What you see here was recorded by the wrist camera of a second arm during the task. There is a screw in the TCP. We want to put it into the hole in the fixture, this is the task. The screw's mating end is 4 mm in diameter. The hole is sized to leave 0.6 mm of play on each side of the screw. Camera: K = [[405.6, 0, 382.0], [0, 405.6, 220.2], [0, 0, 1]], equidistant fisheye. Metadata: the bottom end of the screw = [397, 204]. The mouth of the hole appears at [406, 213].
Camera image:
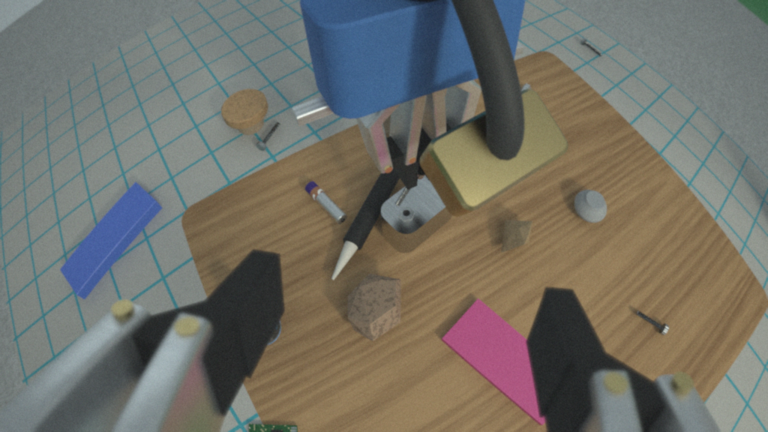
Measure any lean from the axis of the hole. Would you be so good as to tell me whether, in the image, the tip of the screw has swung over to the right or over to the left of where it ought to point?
It has swung 24° over to the left.

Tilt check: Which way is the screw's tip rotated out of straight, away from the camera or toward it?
The tip is rotated 18° toward the camera.

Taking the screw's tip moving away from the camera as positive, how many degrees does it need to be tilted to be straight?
18°

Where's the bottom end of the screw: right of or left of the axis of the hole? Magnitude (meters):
0.0065 m left

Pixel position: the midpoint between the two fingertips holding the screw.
[416, 174]

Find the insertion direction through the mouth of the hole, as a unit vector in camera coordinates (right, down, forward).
[0.02, 0.48, 0.88]

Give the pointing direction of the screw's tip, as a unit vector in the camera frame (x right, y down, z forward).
[-0.41, 0.65, 0.65]

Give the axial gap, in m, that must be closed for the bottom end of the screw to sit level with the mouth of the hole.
0.0105 m

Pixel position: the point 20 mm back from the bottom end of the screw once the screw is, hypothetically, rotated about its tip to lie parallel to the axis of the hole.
[397, 188]

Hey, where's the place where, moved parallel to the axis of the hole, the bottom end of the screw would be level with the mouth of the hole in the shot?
[397, 211]
